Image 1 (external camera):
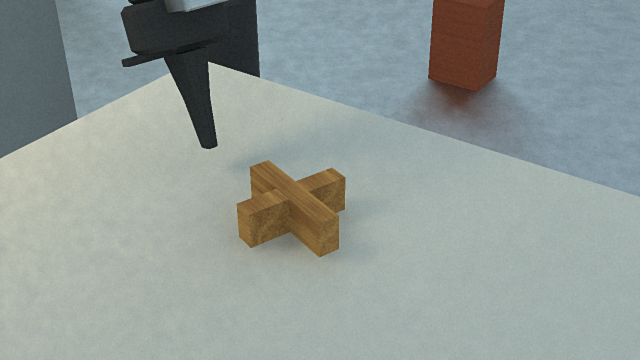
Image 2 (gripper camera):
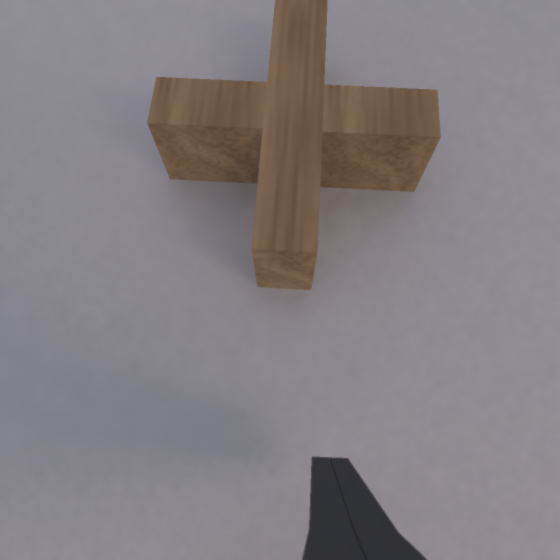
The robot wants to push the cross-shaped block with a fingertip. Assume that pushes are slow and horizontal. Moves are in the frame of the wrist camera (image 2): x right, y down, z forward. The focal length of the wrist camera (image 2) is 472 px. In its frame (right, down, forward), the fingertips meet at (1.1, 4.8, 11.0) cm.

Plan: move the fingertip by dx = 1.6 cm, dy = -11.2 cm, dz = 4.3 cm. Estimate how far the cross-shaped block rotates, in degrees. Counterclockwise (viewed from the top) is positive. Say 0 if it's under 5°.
34
